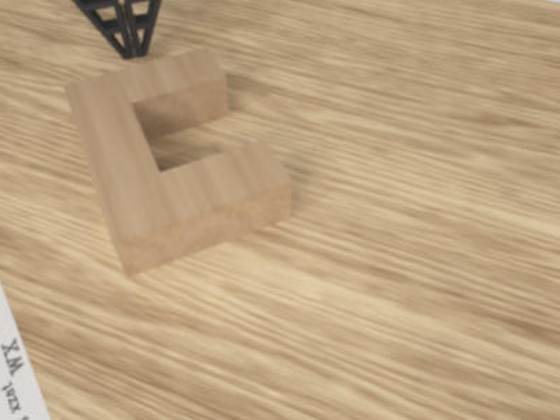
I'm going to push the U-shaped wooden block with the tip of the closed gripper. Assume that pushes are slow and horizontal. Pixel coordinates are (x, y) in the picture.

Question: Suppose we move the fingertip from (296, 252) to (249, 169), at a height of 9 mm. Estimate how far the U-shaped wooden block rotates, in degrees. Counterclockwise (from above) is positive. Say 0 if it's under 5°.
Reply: 12
